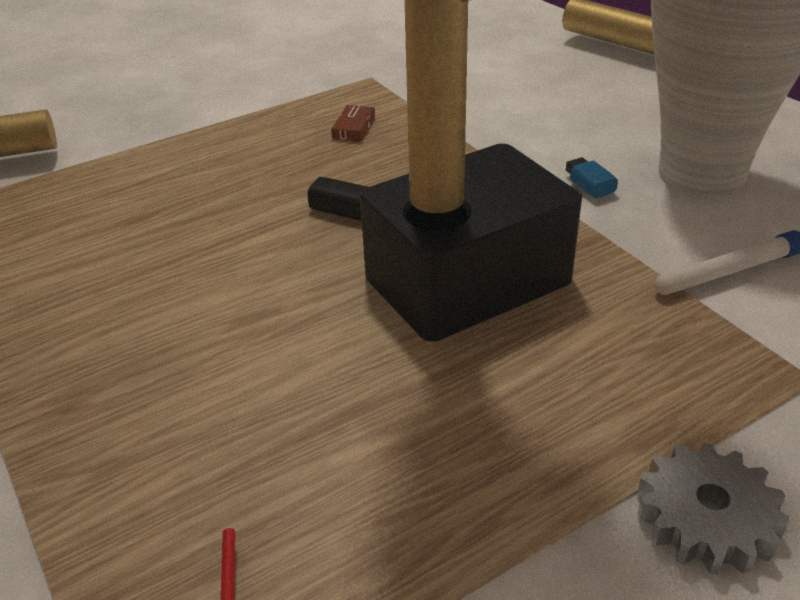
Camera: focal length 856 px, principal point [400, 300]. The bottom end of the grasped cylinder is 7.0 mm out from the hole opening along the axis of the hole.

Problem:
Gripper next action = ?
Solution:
It's lined up and straight, so push it straight in.
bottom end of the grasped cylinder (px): [436, 198]
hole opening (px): [436, 211]
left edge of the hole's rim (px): [406, 211]
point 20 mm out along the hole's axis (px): [436, 171]
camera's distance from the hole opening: 37.5 cm
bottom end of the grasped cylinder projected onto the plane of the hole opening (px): [436, 211]
